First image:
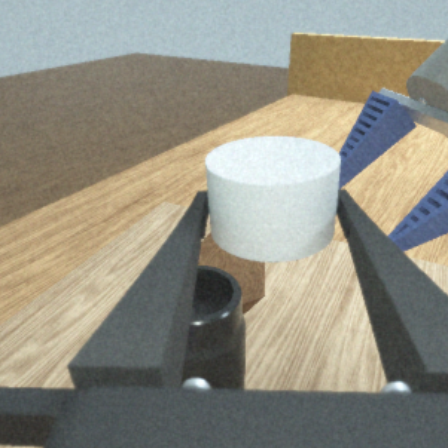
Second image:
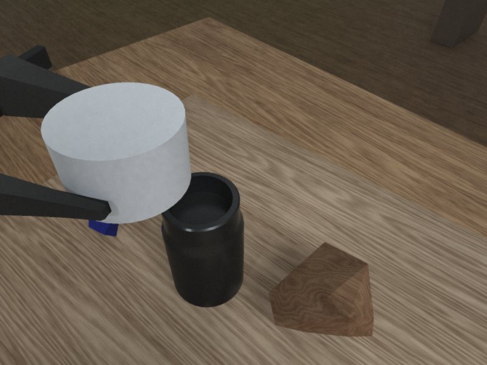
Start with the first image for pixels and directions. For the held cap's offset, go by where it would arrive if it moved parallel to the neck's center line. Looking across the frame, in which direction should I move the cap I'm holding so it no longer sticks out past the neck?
To the left.

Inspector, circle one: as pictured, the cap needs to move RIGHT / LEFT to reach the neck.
Left

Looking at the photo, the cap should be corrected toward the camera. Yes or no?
No

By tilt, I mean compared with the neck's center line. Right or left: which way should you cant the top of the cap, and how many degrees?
Right, 2 degrees

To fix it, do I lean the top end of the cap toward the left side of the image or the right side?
Right side
